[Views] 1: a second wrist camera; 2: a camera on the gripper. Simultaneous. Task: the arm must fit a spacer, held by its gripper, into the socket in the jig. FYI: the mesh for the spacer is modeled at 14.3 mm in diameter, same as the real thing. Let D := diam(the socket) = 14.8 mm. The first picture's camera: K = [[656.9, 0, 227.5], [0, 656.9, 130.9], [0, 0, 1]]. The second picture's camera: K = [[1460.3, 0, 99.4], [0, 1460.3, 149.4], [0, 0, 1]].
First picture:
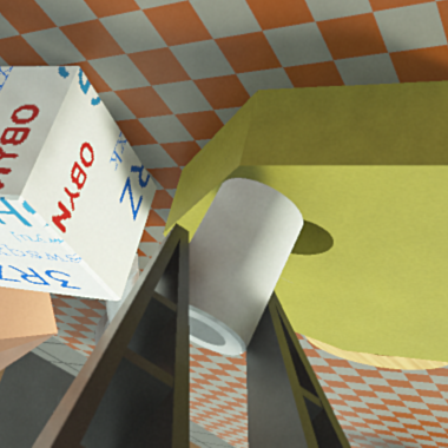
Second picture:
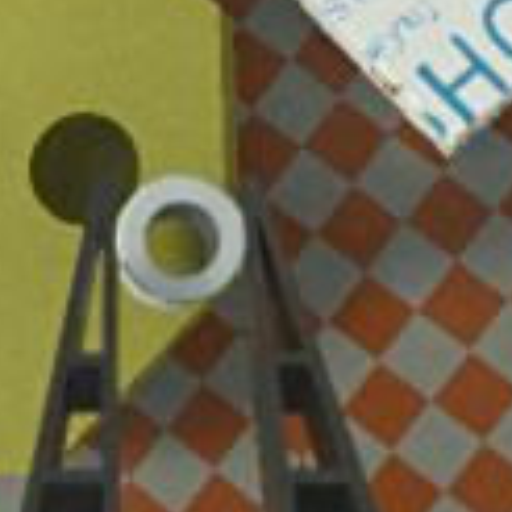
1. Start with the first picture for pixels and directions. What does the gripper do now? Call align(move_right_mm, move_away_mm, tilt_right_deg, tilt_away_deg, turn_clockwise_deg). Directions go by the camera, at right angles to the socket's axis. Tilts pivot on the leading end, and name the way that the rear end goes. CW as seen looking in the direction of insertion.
align(6.2, 14.9, 13, 1, 0)
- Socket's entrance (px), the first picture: (292, 236)
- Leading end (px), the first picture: (260, 207)
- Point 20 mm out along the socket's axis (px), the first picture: (272, 346)
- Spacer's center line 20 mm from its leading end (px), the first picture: (204, 318)
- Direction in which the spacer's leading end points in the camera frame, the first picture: [0.43, -0.73, 0.53]
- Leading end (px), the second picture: (172, 252)
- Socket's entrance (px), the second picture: (84, 169)
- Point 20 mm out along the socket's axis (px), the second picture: (46, 161)
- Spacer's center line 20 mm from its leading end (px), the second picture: (181, 240)
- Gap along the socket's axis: 3.3 mm
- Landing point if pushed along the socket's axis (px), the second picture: (176, 252)
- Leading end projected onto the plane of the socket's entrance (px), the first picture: (264, 189)
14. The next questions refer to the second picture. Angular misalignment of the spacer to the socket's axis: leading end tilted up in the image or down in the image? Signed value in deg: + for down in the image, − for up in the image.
4
